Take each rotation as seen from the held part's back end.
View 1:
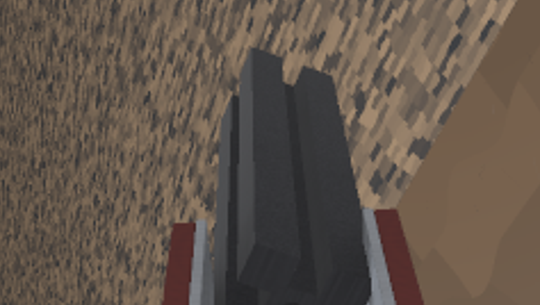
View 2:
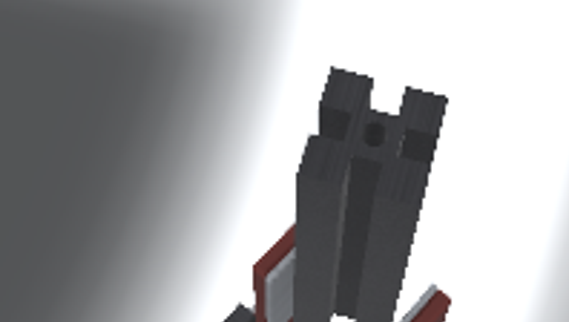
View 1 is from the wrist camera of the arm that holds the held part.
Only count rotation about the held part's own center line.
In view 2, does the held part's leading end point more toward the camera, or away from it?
toward
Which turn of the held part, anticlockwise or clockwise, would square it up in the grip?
anticlockwise
